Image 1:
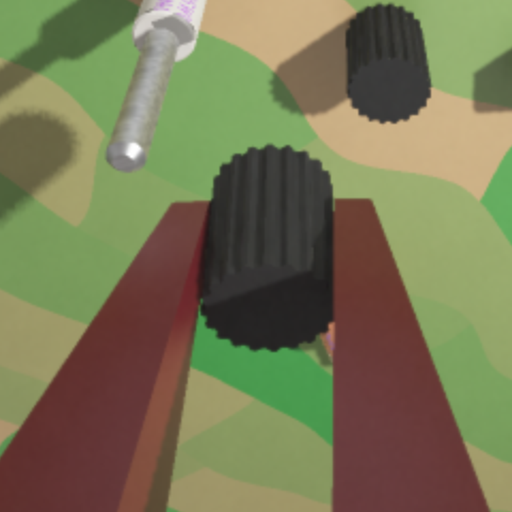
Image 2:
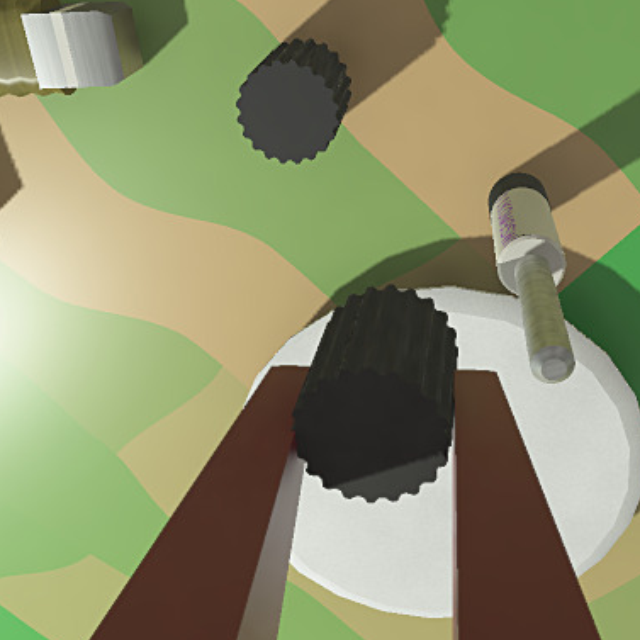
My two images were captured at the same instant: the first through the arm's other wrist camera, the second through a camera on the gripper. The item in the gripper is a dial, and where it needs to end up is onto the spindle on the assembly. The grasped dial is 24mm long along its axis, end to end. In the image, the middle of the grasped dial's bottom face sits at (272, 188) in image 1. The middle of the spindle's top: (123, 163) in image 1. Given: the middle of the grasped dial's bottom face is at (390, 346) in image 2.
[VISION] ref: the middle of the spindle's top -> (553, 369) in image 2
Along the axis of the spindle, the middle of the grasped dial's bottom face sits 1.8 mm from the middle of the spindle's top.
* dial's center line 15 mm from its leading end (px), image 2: (378, 400)
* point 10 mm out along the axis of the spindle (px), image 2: (561, 406)
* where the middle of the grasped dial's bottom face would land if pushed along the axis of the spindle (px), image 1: (273, 180)
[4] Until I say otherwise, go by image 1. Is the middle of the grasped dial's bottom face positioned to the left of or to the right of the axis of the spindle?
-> right
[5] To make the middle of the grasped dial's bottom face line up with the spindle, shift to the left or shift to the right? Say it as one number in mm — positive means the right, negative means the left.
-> -24.9
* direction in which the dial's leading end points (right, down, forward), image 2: [0.08, -0.47, 0.88]
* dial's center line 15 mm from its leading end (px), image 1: (271, 260)
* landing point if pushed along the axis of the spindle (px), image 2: (391, 340)
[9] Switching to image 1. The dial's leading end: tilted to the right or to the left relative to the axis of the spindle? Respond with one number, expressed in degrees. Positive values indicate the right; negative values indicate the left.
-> -3
